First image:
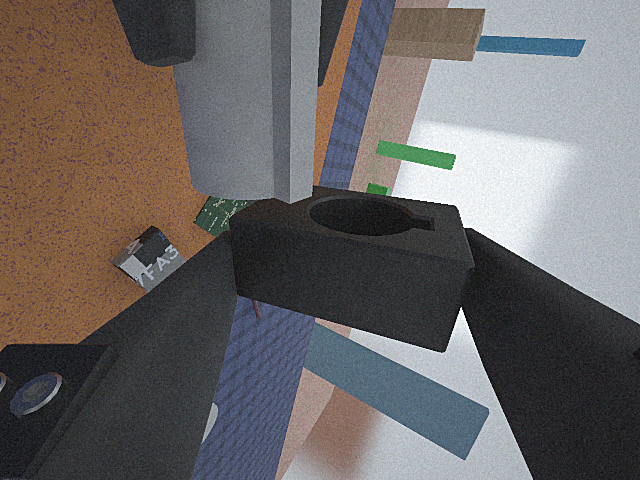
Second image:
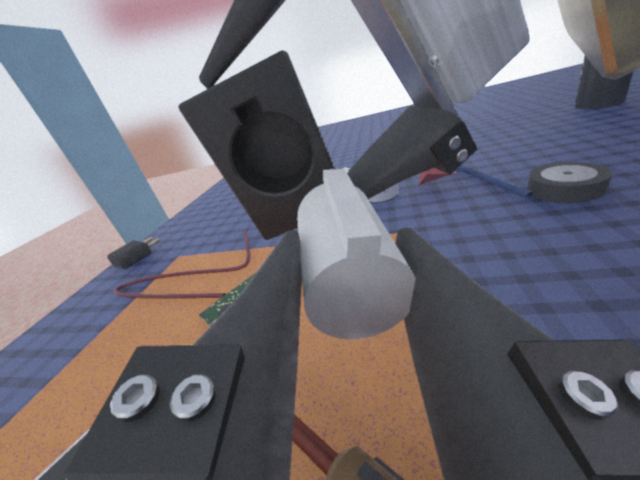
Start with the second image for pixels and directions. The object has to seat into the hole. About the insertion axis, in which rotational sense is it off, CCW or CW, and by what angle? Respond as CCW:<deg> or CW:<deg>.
CW:21
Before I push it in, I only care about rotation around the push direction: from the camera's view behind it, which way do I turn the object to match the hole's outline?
Counterclockwise
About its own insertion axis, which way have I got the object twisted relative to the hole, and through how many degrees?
Clockwise, through 21 degrees.
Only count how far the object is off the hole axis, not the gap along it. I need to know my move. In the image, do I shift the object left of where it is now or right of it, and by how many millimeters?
Left of it, 24.4 mm
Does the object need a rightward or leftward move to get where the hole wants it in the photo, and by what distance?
Leftward, 24.4 mm
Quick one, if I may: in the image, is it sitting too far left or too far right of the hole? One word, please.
right
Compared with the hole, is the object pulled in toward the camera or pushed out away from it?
Pushed out
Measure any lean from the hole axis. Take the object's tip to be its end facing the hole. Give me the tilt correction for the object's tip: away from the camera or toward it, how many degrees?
Toward the camera, 2°
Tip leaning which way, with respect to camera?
Away from the camera.
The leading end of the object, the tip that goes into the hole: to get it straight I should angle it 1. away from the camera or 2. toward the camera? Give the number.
2
